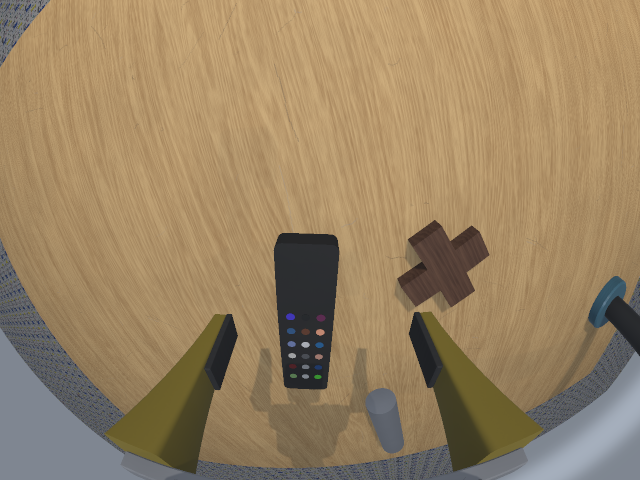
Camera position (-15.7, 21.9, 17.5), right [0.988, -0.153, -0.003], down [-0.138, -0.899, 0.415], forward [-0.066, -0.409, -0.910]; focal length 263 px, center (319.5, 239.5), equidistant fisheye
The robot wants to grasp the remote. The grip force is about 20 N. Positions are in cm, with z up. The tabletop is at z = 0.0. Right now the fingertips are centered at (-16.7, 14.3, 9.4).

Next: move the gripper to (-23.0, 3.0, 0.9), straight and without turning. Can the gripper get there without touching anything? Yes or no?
No

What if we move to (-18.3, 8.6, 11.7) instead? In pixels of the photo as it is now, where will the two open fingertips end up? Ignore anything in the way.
(238, 428) and (382, 430)

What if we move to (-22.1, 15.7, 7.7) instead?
(149, 285) and (285, 290)

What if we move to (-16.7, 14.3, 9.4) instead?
(235, 324) and (410, 323)

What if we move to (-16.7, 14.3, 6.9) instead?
(248, 291) and (397, 290)

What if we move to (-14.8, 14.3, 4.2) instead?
(290, 261) and (417, 259)

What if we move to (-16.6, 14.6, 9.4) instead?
(236, 319) and (415, 316)

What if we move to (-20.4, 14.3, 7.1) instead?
(188, 298) and (327, 301)

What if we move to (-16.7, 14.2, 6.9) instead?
(248, 293) and (397, 291)
